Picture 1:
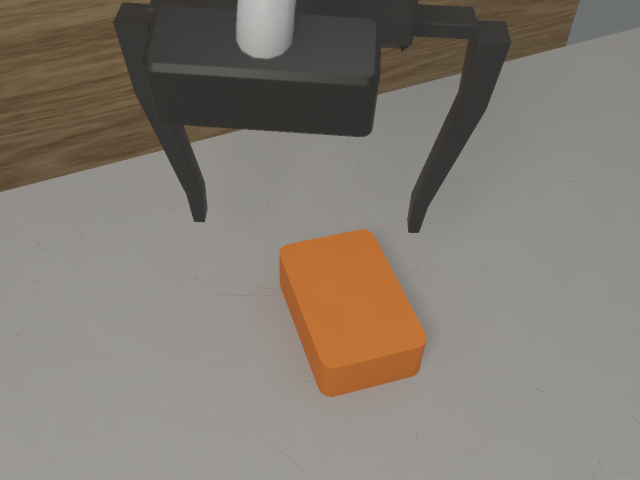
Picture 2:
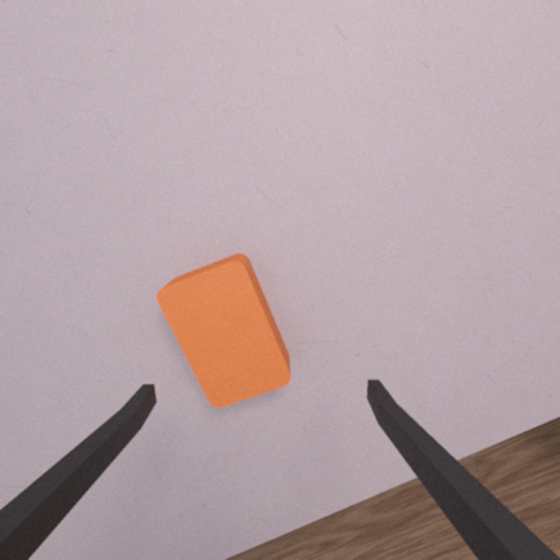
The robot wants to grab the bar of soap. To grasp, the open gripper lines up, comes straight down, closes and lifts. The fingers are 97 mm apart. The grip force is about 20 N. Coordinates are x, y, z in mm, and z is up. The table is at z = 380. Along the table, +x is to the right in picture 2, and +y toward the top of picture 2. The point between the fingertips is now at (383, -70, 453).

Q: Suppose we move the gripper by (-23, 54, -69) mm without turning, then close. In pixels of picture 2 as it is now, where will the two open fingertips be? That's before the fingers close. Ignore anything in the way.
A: (152, 251) and (307, 248)

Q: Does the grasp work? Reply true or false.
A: false
